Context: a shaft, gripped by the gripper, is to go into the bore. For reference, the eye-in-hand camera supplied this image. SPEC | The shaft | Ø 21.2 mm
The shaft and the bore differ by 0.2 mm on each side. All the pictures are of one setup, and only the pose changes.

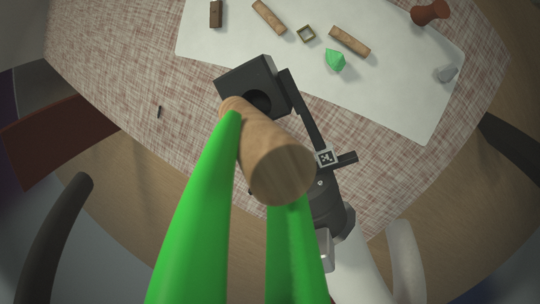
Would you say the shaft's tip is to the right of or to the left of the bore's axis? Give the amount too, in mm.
12 mm left

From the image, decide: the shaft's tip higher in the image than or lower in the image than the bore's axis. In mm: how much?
3 mm lower

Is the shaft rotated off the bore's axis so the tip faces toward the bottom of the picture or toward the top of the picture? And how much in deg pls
1° up

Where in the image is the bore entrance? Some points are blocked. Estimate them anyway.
(255, 105)

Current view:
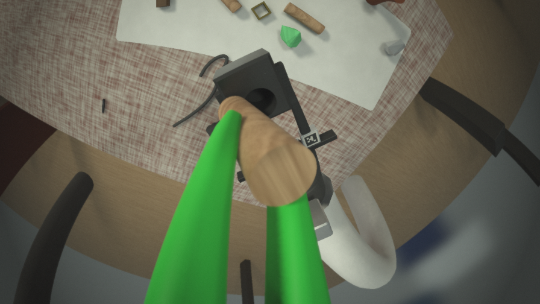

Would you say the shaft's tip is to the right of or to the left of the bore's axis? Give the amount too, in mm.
17 mm left

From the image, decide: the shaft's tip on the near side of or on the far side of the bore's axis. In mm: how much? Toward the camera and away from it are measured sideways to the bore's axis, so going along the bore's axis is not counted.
0 mm

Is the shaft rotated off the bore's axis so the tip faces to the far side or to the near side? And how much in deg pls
7° to the far side

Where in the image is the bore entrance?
(260, 103)

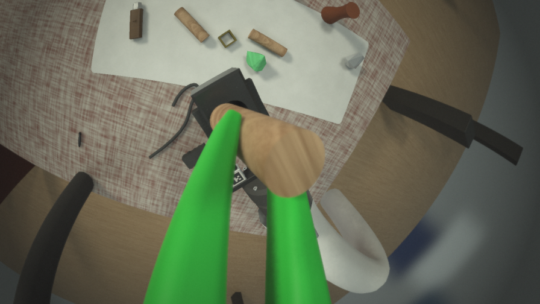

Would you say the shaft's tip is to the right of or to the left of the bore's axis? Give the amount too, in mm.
8 mm left

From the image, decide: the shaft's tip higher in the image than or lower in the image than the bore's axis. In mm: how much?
2 mm higher

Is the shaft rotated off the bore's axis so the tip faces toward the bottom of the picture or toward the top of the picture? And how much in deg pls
5° down

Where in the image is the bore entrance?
(234, 114)

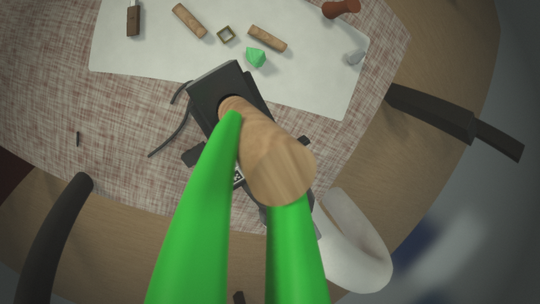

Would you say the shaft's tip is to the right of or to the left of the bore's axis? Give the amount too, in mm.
0 mm

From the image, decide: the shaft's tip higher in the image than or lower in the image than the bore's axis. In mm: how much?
0 mm

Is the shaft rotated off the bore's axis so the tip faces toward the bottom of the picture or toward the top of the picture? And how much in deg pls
0°

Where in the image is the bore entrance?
(231, 109)

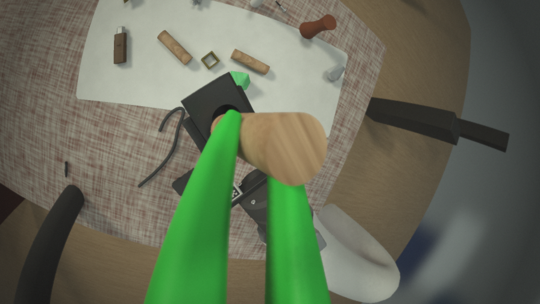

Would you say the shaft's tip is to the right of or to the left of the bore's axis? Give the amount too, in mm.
3 mm left

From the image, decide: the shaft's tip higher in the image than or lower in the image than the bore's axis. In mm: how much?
5 mm lower

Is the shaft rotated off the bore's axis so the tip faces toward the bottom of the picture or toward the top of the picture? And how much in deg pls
5° down

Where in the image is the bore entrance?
(227, 119)

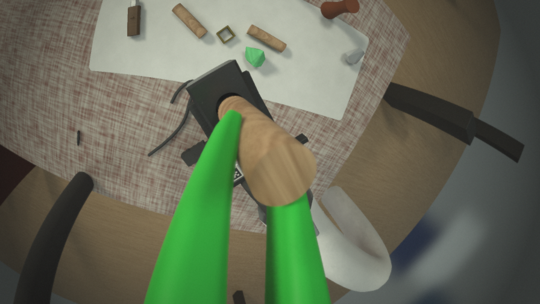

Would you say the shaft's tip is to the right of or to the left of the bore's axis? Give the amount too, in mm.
0 mm

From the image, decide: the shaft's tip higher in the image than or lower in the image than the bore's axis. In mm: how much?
0 mm

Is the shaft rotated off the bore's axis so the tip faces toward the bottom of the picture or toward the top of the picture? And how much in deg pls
0°

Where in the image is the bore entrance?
(231, 107)

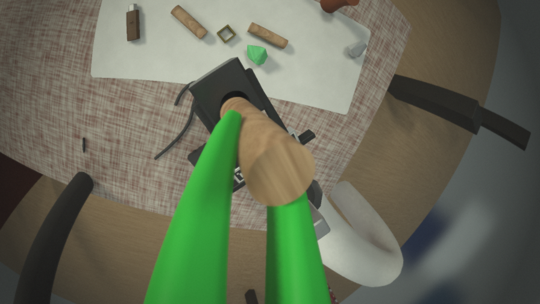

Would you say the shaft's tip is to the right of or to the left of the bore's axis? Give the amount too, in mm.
1 mm left

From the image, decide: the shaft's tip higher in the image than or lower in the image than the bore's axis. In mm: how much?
2 mm lower

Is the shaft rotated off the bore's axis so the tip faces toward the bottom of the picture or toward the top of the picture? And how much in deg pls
1° down

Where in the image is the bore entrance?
(235, 106)

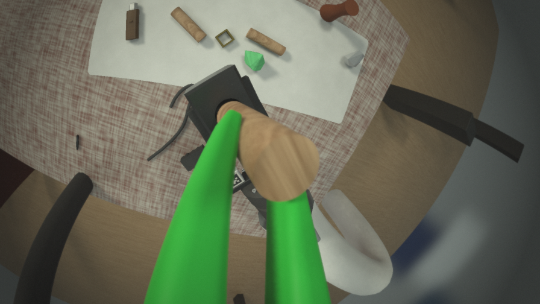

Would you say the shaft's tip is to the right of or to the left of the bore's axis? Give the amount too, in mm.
0 mm

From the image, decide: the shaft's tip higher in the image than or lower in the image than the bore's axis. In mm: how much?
0 mm

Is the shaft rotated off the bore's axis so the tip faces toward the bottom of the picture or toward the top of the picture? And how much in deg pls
3° down

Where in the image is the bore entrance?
(230, 113)
